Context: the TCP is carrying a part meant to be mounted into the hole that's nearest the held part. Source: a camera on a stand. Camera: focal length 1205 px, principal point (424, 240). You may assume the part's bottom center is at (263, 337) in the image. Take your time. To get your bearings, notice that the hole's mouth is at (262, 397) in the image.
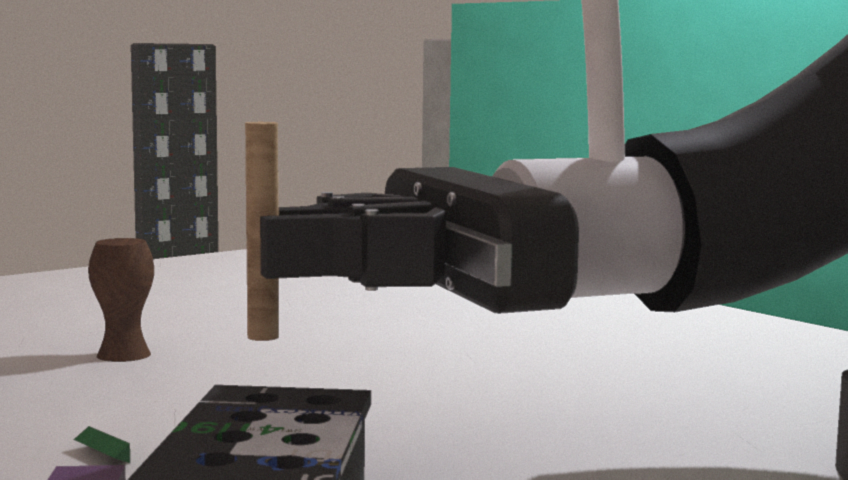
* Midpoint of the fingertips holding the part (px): (256, 242)
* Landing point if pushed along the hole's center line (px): (263, 397)
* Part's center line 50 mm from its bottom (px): (262, 200)
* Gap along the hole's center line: 22.6 mm
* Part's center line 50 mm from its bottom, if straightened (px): (262, 200)
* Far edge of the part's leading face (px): (263, 333)

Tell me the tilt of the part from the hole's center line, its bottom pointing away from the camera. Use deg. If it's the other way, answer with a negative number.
0

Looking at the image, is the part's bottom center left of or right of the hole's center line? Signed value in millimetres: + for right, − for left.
+0.5
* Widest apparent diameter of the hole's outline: 35 px
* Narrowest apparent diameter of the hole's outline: 10 px

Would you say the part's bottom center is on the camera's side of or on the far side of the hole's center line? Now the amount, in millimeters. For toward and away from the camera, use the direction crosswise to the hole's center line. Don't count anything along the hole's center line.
Far side, 0.1 mm
